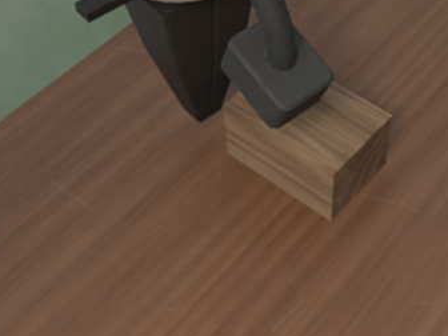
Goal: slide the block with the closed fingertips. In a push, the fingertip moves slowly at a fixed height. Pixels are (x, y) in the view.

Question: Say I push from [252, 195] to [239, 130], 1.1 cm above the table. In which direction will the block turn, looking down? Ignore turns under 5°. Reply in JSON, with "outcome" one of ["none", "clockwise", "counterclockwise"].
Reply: {"outcome": "clockwise"}
